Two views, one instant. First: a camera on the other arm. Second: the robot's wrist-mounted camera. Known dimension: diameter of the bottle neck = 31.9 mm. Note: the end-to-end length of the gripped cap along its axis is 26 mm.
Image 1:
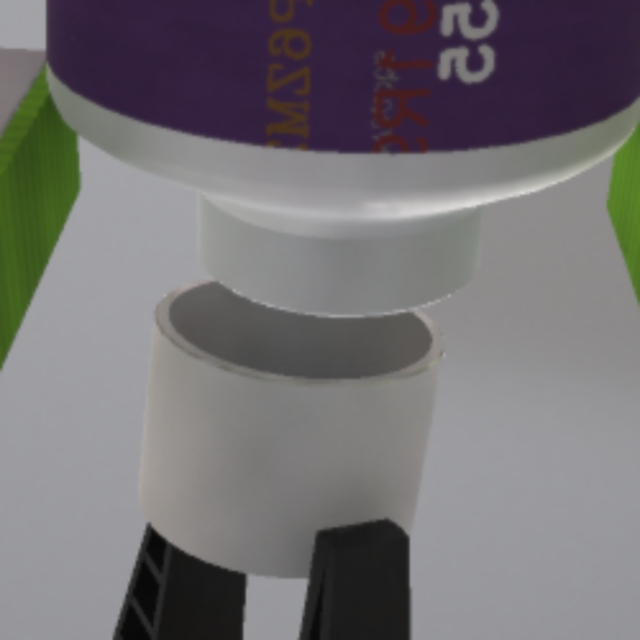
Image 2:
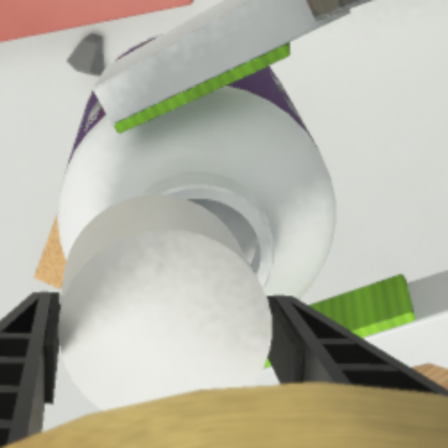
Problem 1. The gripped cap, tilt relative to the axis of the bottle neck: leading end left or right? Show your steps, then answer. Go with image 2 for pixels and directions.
Leading end at (154, 283)
20 mm back along its center line: (161, 318)
If it were straight, that would be at (153, 331)
The difference has a component of 8.5 px right
At about 5.71 px/mm, that's 8.5 / 5.71 = 1.5 mm
Its rear end leans asin(1.5 / 20) = 4° that way, so its leading end points left
Final answer: left
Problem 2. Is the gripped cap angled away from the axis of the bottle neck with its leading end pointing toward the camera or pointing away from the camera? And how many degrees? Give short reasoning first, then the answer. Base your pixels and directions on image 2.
If it were straight, the gripped cap would be seen about 25° from end-on
It's seen about 19° from end-on
Its rear end leans 25 - 19 = 6° toward the camera, so its leading end points away from the camera
Final answer: 6° away
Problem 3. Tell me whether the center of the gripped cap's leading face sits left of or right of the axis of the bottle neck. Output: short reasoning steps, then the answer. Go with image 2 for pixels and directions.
Leading end at (154, 283), bottle neck at (197, 256)
Gap along the axis ≈ 13.5 mm
Pushed straight on, it lands at (154, 255)
Its miss has a component of 42.4 px left
Scale that way ≈ 4.8 px/mm
Offset = 42.4 / 4.8 = 8.8 mm
Final answer: left
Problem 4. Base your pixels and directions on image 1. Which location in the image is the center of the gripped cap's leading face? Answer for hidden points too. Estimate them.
(300, 323)
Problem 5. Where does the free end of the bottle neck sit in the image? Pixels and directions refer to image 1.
(338, 253)
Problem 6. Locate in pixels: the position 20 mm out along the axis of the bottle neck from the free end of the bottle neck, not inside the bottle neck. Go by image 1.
(330, 402)
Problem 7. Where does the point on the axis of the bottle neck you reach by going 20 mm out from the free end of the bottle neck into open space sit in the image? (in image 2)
(201, 299)
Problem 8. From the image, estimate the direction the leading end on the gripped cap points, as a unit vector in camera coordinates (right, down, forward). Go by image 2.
[0.06, -0.24, 0.97]
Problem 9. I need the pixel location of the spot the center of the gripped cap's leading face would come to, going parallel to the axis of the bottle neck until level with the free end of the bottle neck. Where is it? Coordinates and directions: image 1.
(304, 224)
